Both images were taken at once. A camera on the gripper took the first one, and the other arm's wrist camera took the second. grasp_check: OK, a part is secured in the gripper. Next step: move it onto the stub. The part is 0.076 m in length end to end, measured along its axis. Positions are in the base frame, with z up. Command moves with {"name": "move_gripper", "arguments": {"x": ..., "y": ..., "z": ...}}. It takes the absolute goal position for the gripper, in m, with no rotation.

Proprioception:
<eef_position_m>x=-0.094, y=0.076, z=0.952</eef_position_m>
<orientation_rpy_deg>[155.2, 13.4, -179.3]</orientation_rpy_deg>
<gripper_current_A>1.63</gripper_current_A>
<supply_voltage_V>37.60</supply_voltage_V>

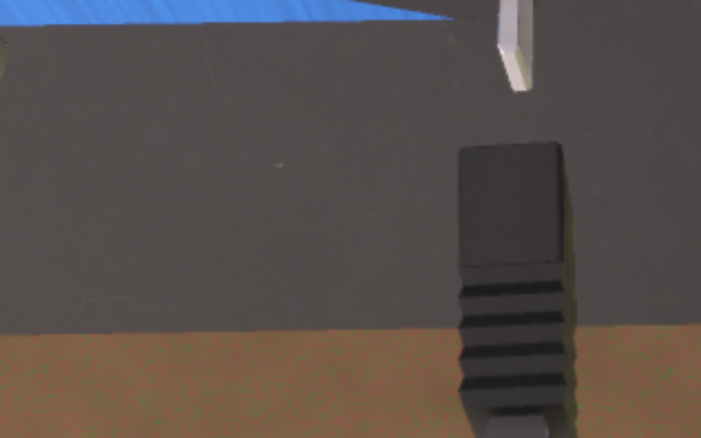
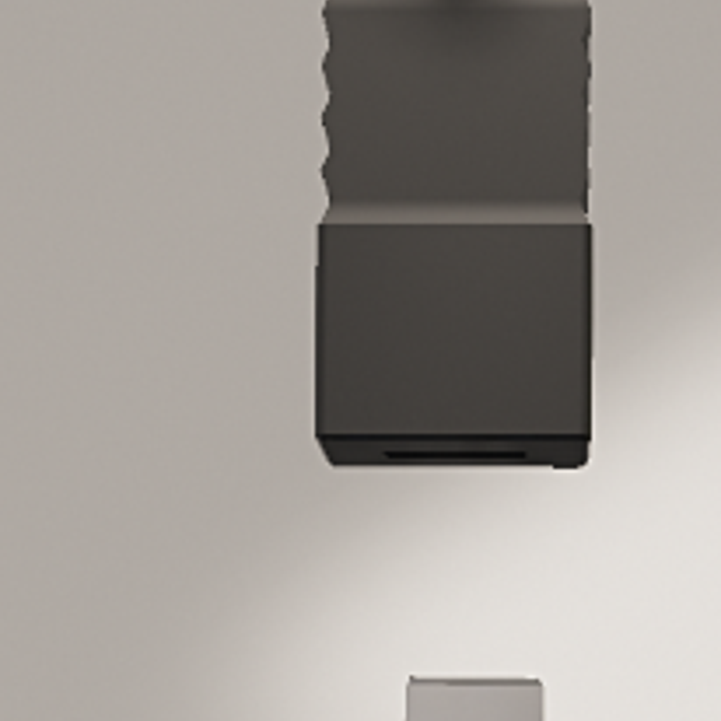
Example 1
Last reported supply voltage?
37.60 V
